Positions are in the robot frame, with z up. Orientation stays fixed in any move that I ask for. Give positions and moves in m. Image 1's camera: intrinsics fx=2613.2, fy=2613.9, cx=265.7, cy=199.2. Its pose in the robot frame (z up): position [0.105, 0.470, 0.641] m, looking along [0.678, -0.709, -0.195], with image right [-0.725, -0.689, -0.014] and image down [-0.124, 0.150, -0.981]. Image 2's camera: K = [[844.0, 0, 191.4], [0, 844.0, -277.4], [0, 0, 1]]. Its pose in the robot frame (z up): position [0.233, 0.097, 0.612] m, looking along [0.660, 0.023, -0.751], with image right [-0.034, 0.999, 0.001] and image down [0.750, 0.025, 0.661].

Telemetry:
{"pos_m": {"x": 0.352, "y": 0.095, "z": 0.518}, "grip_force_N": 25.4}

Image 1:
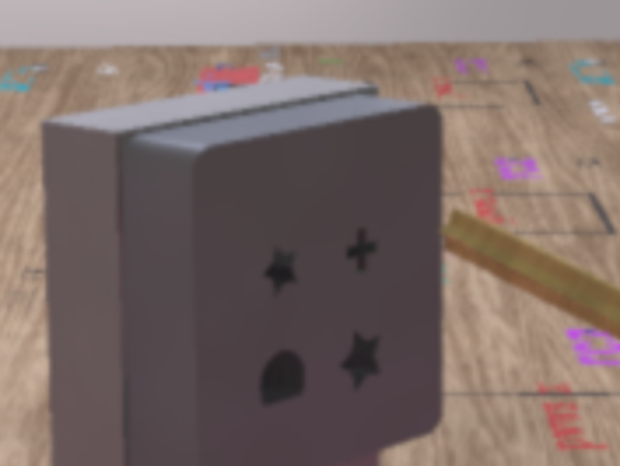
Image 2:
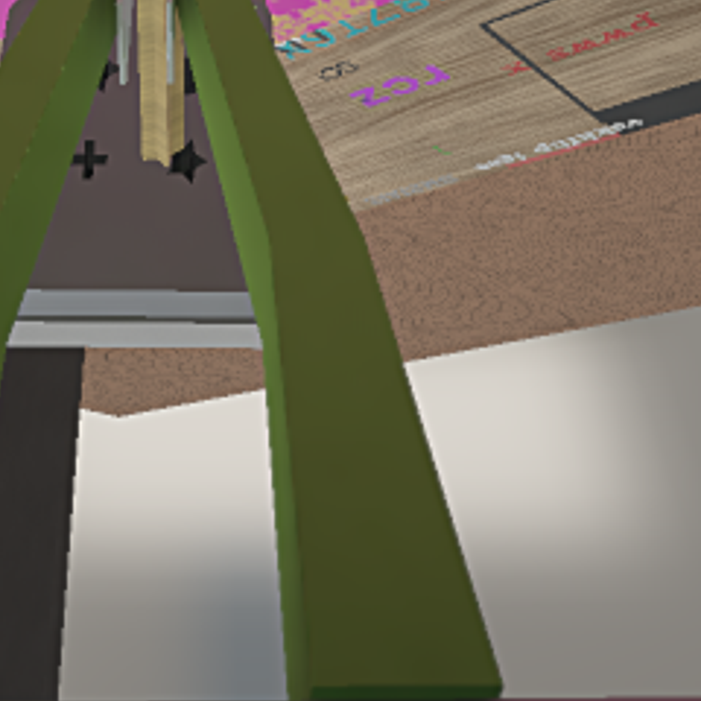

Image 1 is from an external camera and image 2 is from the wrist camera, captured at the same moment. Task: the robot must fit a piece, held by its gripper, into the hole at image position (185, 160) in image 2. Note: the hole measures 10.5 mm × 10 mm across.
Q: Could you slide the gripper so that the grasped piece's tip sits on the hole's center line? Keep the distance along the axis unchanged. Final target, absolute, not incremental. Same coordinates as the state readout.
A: {"x": 0.352, "y": 0.101, "z": 0.505}
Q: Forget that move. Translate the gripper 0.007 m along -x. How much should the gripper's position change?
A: {"x": -0.007, "y": 0.000, "z": 0.000}
